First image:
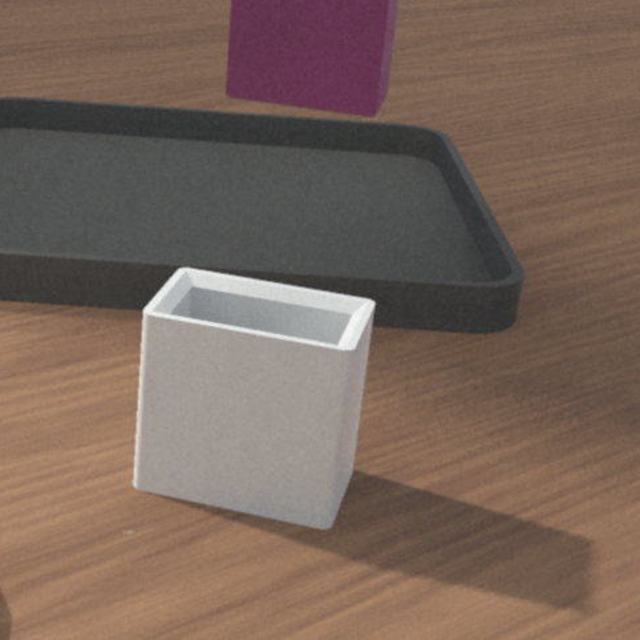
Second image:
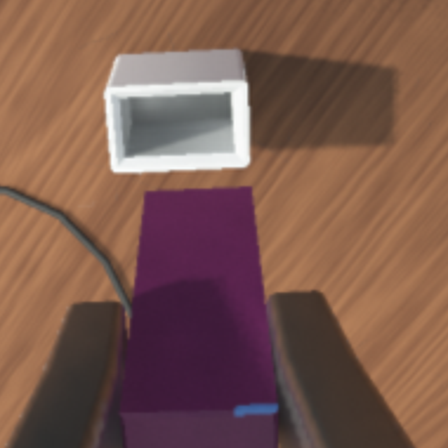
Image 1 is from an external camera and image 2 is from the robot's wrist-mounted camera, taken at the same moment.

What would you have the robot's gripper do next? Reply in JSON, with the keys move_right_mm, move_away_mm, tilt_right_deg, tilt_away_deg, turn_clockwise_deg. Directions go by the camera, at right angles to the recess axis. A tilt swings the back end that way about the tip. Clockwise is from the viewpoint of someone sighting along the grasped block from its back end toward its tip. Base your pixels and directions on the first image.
{"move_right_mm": -3.5, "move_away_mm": 6.5, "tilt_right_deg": 1, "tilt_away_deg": 4, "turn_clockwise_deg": 0}
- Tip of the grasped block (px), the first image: (306, 99)
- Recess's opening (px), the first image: (261, 306)
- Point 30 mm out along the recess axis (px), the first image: (279, 119)
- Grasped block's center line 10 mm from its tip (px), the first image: (312, 29)
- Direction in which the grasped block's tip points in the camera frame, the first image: [-0.05, 0.88, 0.47]
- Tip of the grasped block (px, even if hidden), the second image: (199, 208)
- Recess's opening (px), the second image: (178, 127)
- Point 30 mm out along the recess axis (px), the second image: (174, 173)
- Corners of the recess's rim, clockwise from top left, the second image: (118, 99), (234, 94), (236, 155), (123, 160)
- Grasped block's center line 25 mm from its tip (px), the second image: (199, 271)
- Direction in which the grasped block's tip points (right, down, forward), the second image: [0.03, -0.48, 0.88]
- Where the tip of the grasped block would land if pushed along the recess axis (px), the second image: (199, 149)
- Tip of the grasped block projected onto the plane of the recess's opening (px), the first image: (282, 325)

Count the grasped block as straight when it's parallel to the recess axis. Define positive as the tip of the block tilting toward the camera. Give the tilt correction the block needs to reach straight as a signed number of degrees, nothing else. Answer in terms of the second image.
-3.8
